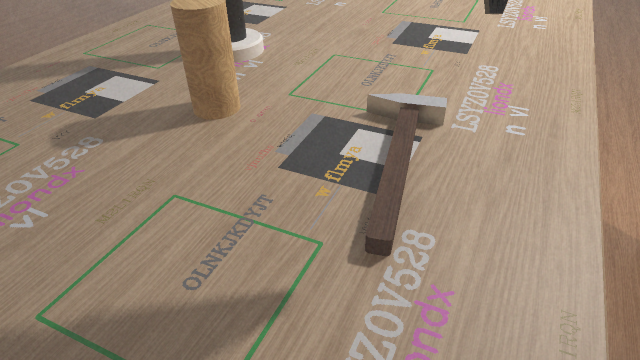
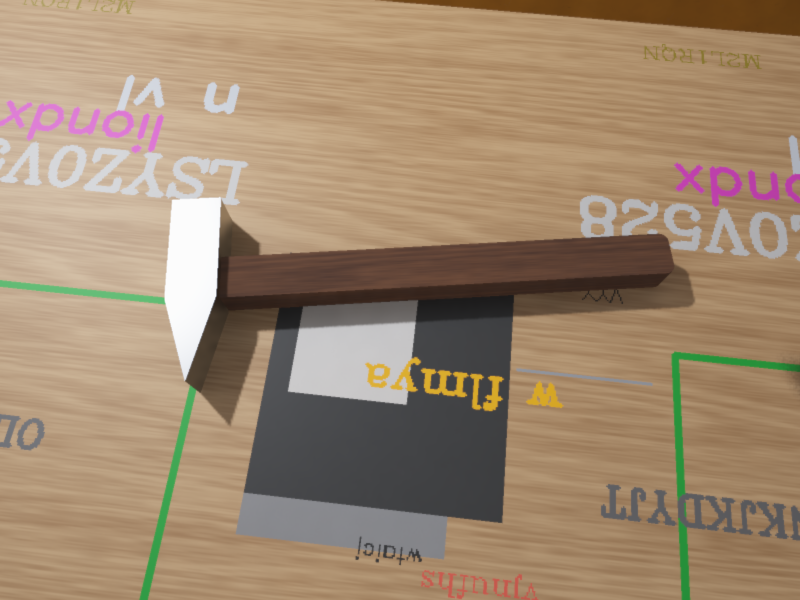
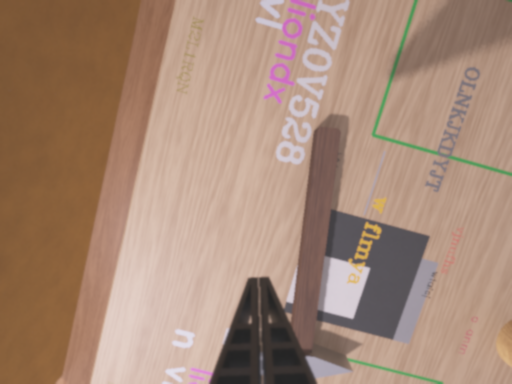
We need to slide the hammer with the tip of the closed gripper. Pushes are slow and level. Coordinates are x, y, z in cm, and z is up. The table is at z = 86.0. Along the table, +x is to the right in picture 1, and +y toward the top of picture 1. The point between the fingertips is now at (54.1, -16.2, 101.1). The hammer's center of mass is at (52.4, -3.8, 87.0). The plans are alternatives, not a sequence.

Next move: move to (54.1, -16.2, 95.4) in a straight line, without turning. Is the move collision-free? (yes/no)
yes

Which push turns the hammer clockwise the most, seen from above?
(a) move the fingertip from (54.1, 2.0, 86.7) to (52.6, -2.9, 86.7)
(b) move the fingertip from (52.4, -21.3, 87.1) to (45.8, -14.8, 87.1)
(b)

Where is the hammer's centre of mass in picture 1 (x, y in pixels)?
(411, 115)

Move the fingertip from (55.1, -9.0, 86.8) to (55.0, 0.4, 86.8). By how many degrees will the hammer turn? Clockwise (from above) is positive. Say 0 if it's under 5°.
-60

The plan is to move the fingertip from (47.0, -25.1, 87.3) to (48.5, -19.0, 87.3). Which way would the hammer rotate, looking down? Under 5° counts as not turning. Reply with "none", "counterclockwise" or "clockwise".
none

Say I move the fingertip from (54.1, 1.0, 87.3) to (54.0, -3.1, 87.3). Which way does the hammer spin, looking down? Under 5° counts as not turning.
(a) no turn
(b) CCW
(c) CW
c

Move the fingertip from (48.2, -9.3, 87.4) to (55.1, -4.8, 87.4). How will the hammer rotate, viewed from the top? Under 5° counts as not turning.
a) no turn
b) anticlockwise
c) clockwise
b

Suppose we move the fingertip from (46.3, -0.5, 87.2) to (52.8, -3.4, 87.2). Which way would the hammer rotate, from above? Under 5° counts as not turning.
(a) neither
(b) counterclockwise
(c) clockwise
c

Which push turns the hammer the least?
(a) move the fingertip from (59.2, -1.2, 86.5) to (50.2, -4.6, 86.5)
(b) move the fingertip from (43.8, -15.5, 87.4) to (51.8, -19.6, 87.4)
(a)
